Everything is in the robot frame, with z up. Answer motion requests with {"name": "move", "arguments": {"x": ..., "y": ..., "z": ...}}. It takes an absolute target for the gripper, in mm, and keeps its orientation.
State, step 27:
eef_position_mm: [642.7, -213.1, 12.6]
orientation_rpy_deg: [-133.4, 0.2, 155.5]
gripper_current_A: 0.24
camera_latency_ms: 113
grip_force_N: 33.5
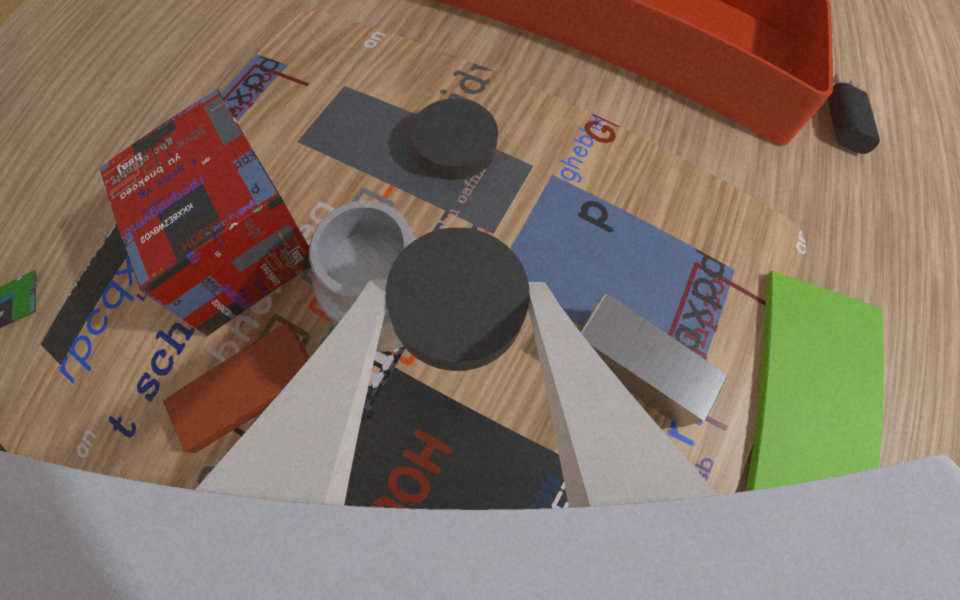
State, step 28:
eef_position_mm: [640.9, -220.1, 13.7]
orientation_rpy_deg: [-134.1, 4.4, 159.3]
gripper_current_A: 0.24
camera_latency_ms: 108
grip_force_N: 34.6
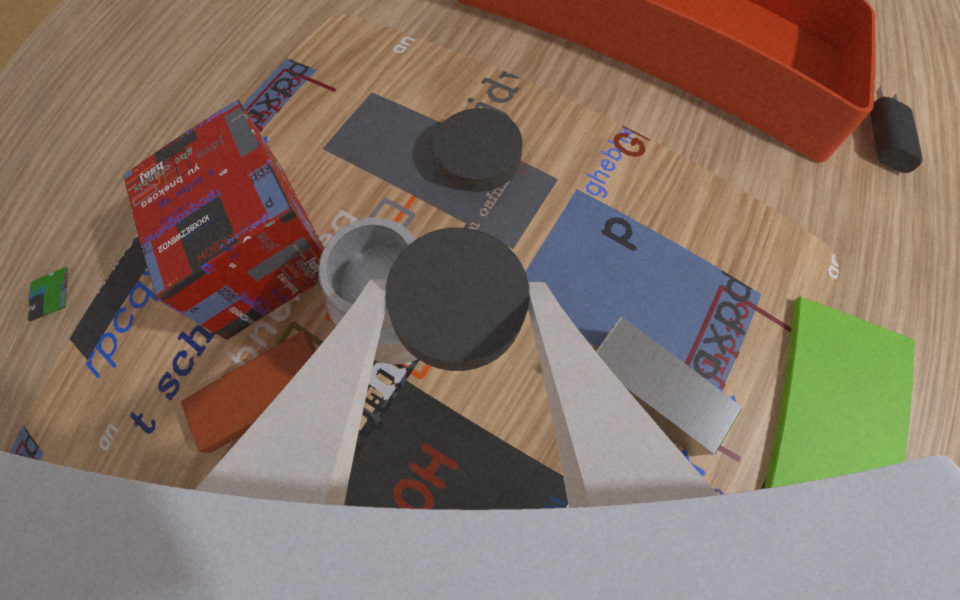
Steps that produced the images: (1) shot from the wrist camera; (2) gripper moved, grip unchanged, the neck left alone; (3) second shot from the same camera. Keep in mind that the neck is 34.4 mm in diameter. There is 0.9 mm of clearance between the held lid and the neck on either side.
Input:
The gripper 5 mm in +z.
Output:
{"name": "move", "arguments": {"x": 640.9, "y": -220.1, "z": 18.7}}
